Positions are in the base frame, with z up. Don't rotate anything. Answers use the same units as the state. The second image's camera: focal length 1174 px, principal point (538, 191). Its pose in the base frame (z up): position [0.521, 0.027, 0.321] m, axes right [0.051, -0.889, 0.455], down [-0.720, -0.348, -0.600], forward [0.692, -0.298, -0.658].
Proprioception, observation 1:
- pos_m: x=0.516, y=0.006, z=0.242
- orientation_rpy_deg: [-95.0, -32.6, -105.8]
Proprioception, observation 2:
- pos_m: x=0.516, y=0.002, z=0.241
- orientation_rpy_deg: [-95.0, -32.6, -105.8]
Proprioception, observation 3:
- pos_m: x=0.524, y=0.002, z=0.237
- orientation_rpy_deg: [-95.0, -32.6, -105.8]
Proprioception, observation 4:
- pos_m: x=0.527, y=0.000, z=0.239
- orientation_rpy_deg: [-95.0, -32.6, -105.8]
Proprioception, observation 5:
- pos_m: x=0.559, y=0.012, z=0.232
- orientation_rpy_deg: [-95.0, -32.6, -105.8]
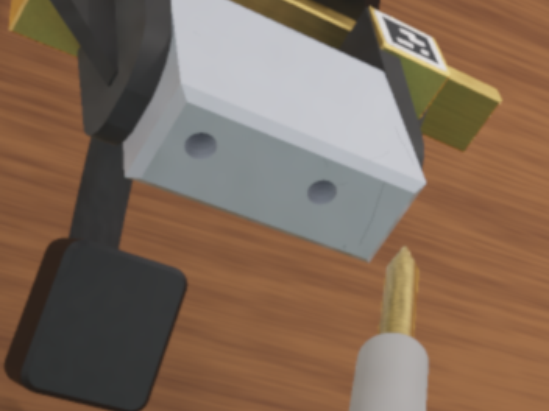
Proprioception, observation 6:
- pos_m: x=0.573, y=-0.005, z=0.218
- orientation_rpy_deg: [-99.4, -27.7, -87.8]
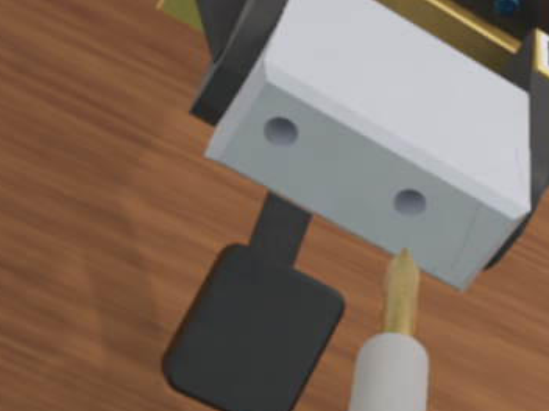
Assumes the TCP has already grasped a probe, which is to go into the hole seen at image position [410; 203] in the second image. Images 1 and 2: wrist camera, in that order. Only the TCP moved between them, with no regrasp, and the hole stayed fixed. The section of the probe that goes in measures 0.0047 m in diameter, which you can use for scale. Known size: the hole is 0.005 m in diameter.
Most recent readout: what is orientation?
[-99.4, -27.7, -87.8]
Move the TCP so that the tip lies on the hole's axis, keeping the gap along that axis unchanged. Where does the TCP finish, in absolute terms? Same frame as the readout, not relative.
x=0.573, y=-0.004, z=0.220
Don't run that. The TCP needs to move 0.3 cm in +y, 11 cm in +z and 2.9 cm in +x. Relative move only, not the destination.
x=0.029, y=0.003, z=0.110
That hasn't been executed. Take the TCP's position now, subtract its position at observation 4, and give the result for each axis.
x=0.046, y=-0.005, z=-0.021
